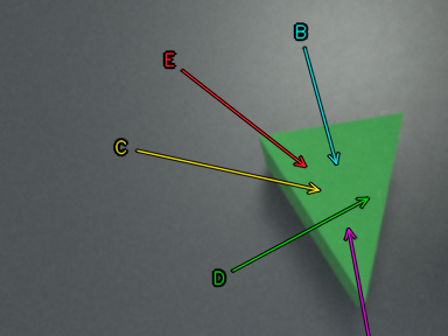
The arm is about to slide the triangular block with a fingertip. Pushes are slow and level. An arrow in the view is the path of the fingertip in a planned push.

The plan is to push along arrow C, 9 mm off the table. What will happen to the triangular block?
It slides, and turns clockwise by about 40° (seen from above).
